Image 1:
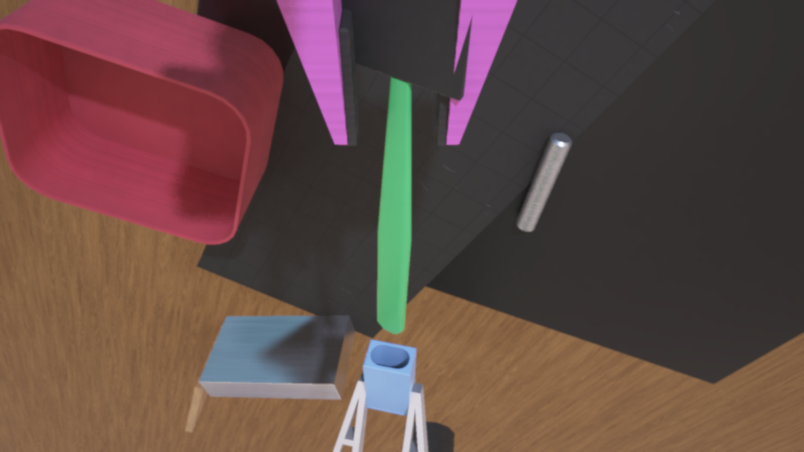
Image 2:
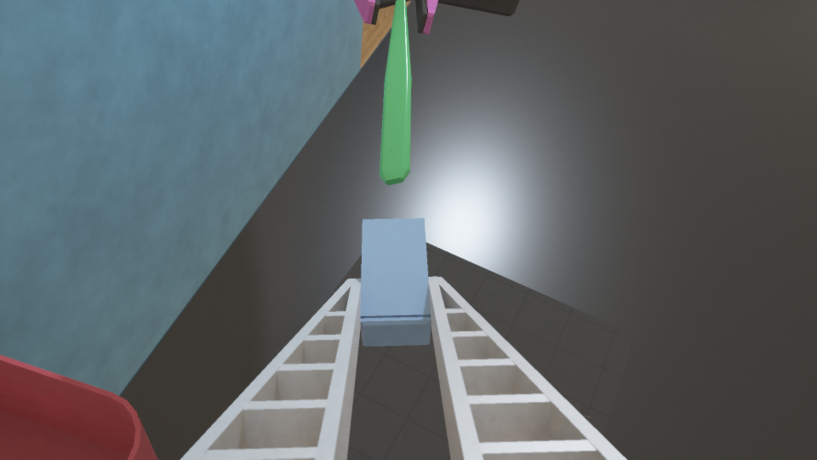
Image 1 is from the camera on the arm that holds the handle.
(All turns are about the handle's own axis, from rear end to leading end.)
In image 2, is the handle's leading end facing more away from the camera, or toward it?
Toward
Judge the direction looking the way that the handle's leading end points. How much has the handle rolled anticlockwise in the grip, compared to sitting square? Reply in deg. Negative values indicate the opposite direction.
-30
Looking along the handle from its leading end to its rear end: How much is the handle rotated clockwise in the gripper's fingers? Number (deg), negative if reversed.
-30
